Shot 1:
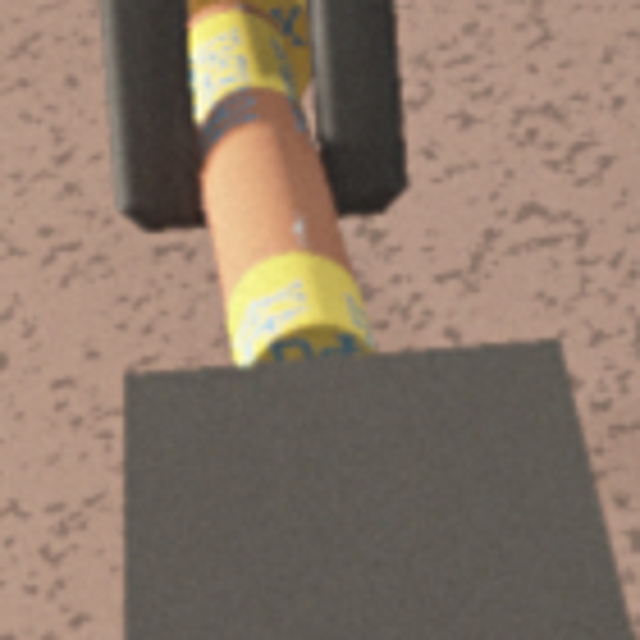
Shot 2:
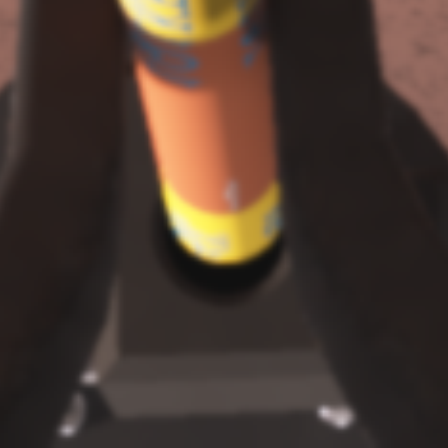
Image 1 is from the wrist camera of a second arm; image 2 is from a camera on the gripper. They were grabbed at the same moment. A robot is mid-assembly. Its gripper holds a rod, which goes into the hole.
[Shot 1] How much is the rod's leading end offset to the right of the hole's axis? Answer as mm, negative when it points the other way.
0.1
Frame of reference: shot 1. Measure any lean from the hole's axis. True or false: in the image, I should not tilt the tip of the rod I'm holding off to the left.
False
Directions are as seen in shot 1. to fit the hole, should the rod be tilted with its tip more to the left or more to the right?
left
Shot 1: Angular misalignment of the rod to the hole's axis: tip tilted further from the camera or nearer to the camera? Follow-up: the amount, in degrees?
10 degrees nearer
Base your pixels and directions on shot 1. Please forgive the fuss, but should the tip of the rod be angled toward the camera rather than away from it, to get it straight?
No
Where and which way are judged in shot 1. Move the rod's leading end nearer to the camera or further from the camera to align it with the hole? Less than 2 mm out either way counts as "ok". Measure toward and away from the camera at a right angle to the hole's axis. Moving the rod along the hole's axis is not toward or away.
ok
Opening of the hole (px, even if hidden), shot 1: (324, 496)
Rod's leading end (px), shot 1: (314, 386)
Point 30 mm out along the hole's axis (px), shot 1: (294, 220)
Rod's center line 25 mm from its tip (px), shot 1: (275, 229)
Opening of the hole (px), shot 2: (226, 226)
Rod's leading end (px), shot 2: (227, 202)
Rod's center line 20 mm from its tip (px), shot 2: (212, 109)
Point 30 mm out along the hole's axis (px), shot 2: (228, 162)
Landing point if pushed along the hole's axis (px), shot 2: (227, 224)
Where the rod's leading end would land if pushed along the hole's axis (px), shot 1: (326, 498)
